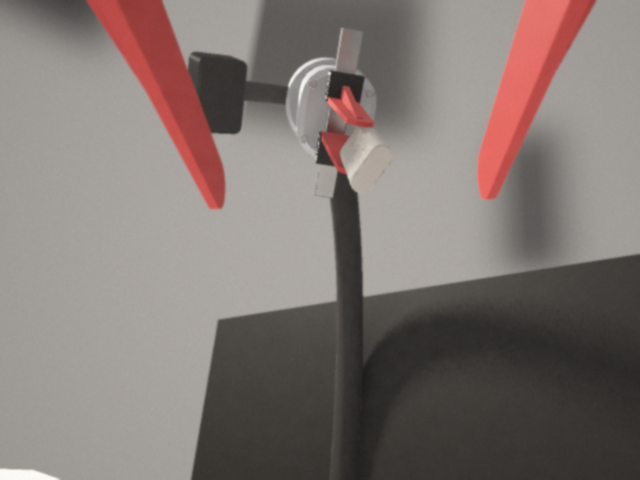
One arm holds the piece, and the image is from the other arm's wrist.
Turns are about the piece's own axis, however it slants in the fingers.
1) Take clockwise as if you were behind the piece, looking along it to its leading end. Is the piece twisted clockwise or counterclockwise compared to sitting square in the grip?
counterclockwise
